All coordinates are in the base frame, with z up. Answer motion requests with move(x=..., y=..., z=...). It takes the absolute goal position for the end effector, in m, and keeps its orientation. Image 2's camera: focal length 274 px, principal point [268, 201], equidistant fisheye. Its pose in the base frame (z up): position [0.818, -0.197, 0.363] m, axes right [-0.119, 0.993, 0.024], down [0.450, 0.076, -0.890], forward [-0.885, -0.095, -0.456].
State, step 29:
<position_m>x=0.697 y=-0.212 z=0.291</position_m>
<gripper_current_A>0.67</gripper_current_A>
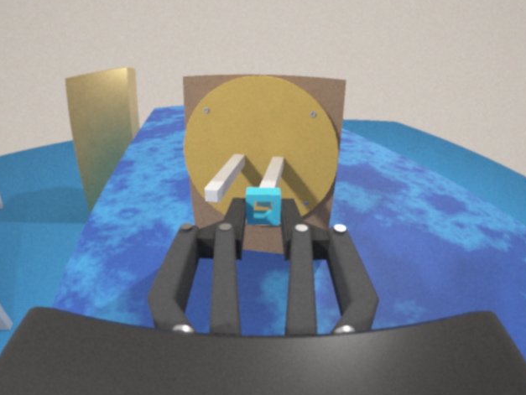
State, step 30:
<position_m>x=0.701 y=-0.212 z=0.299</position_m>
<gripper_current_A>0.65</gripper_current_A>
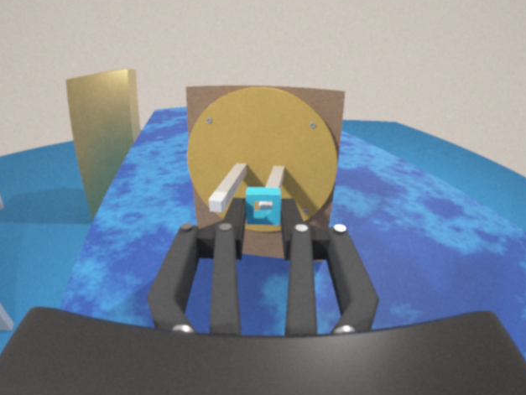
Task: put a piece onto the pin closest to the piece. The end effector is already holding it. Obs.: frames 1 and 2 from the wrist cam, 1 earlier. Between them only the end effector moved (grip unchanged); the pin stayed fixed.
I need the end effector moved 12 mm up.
move(x=0.701, y=-0.212, z=0.311)
